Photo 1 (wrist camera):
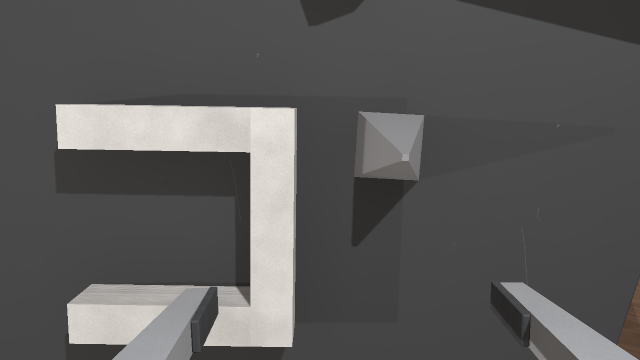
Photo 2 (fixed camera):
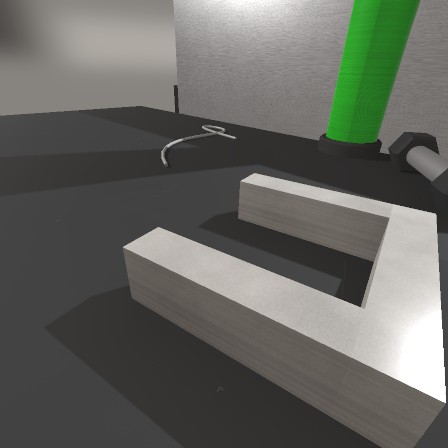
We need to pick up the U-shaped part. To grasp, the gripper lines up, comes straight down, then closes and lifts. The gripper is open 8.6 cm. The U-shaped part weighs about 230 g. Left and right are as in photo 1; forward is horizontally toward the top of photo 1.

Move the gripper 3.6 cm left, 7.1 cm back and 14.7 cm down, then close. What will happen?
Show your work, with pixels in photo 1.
Open fingertips: [207, 320] and [348, 318]
Their height above the table: 0.8 cm
Way in: a finger hits the U-shaped part at [196, 345].
Answer: A finger hits the U-shaped part on the way in.

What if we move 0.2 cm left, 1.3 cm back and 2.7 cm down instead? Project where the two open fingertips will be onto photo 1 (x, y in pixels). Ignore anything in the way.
[226, 306] and [458, 302]

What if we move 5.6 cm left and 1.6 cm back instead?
[43, 347] and [311, 342]
